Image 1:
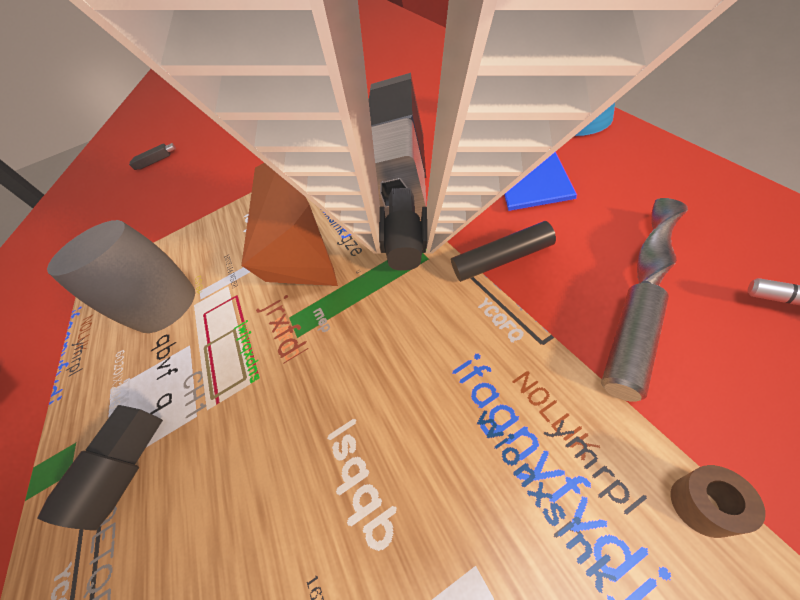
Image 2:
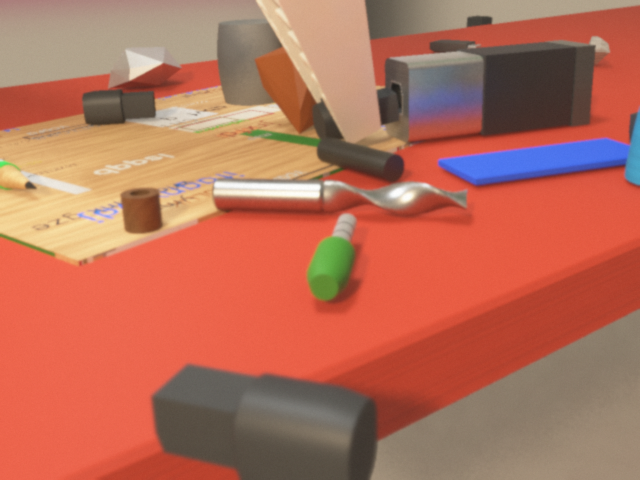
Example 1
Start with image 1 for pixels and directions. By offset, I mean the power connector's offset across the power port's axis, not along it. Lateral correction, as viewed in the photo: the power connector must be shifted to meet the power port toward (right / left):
Left

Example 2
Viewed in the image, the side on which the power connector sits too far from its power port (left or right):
Right

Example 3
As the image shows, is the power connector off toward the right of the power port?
Yes

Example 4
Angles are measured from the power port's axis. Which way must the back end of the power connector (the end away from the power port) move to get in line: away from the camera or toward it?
Toward it

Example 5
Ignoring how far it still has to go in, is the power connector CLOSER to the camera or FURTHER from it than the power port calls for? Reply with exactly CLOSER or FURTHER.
FURTHER

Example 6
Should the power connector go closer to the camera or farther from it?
Closer

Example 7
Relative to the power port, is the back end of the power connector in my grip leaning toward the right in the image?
Yes

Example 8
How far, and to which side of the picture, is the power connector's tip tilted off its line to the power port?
3° to the left

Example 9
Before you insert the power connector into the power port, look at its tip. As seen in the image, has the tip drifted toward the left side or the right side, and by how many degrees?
The left side, 3 degrees

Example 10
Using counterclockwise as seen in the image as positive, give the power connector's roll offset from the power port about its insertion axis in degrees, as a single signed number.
-14

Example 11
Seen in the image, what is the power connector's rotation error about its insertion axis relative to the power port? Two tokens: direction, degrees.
clockwise 14
